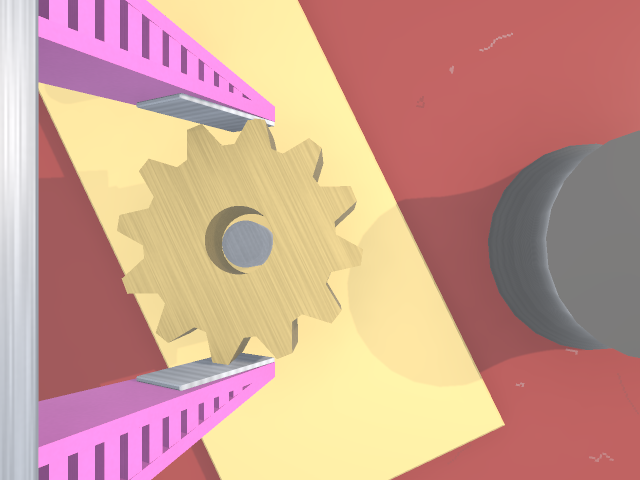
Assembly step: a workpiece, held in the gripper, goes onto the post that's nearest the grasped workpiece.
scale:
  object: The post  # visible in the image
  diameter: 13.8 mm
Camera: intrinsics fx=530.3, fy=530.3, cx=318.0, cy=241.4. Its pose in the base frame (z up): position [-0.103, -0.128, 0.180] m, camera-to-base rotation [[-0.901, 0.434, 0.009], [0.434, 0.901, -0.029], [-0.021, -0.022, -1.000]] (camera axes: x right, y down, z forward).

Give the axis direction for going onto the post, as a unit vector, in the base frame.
[0.00, 0.00, -1.00]

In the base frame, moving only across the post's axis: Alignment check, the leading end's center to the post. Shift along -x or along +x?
+x

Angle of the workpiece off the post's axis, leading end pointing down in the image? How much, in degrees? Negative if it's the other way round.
2

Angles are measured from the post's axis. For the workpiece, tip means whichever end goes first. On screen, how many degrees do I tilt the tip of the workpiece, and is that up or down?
2°, up

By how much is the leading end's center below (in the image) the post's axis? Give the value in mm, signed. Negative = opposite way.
0.0

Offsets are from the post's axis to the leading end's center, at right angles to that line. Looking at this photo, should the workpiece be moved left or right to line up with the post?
It should be moved left.

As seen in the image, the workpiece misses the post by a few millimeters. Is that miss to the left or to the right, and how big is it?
To the right, 2.5 mm

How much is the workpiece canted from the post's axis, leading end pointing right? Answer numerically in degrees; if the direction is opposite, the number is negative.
1

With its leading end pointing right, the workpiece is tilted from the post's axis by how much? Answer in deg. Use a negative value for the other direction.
1

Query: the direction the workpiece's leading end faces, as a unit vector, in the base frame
[0.00, 0.03, -1.00]

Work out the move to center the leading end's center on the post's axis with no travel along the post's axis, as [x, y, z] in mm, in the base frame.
[2.2, -1.1, 0.0]
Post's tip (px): (244, 243)
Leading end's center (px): (251, 243)
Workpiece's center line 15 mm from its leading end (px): (242, 240)
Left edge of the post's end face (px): (226, 243)
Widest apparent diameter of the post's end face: 37 px
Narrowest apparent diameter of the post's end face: 36 px
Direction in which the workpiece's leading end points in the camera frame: [0.03, 0.05, 1.00]
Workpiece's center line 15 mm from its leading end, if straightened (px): (242, 242)
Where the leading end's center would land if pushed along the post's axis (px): (253, 243)
